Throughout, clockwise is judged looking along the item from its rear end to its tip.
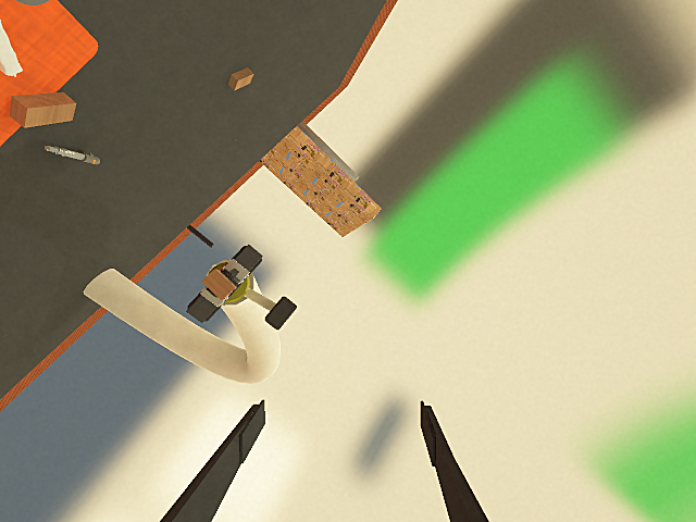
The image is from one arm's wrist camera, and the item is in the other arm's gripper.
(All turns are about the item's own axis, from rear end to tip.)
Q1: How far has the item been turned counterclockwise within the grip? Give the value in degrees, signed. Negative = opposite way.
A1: +6
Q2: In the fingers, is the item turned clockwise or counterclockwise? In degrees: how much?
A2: 6° counterclockwise
